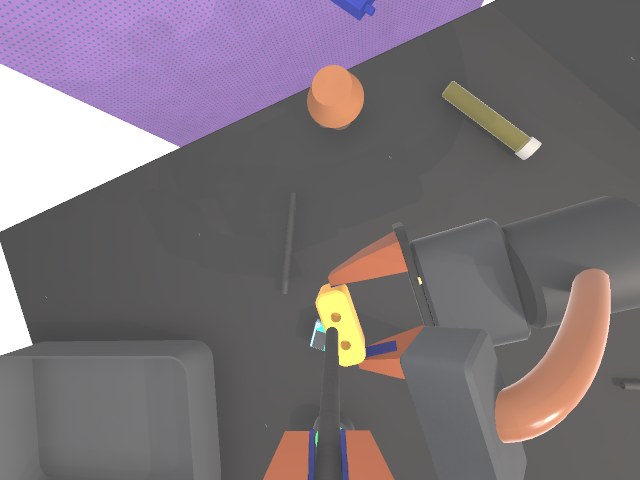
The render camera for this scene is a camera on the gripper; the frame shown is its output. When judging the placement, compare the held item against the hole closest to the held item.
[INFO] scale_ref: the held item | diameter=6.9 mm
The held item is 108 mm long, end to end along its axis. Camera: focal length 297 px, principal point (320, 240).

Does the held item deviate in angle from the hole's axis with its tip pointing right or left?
left
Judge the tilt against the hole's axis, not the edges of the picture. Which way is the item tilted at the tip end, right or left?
Left
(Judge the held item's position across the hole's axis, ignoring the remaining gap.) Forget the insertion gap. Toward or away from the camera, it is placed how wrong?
Too much toward the camera
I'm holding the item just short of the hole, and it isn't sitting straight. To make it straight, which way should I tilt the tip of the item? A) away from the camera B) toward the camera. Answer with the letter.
B
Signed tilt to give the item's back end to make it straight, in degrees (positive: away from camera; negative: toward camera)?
+4°
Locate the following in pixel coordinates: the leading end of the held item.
(332, 332)
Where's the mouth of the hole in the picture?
(335, 317)
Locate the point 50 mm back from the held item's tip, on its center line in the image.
(330, 383)
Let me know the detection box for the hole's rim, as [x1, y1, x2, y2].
[330, 312, 341, 322]
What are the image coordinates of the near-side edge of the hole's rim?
(336, 312)
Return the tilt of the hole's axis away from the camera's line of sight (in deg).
24°
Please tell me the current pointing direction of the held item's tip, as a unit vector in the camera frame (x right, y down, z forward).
[0.05, -0.09, 0.99]
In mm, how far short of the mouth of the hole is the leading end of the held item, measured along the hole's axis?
27.4 mm
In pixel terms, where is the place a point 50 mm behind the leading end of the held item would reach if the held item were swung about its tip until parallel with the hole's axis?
(321, 389)
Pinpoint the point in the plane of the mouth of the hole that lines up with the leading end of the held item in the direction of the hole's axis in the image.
(335, 313)
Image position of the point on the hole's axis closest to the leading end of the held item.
(332, 337)
